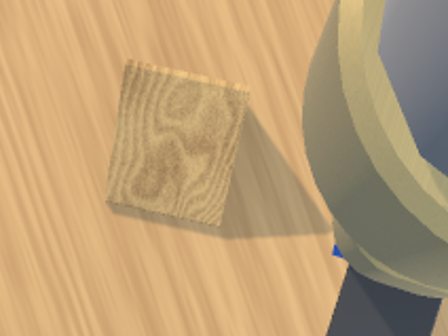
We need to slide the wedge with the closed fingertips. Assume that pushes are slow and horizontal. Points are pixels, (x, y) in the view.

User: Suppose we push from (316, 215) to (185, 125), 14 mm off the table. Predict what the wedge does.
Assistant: It slides along with almost no turn.
